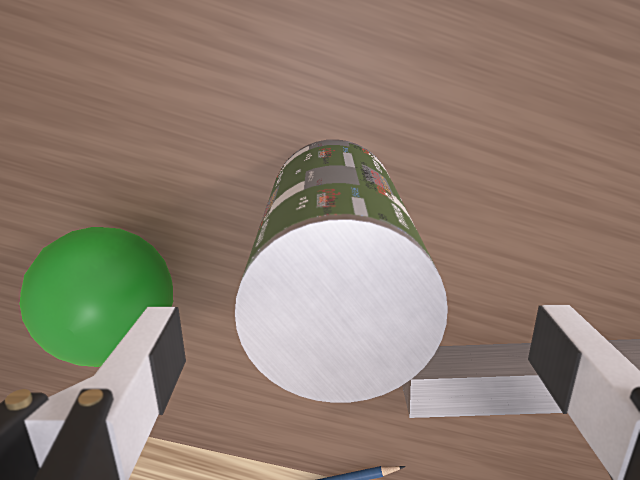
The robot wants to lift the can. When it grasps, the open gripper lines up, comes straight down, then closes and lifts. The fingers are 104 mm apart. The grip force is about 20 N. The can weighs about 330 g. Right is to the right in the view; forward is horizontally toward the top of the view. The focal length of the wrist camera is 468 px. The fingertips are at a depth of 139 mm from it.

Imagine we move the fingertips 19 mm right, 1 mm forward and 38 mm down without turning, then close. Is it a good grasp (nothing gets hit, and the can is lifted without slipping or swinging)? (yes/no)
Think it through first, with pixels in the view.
Open fingertips: [260, 273] and [541, 272]
Their height above the table: 92 mm
Way in: a finger hits the can at [248, 342].
Answer: no

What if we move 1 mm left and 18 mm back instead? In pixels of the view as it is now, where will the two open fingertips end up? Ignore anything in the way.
[184, 382] and [518, 381]

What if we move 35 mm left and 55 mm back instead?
[99, 470] and [402, 469]
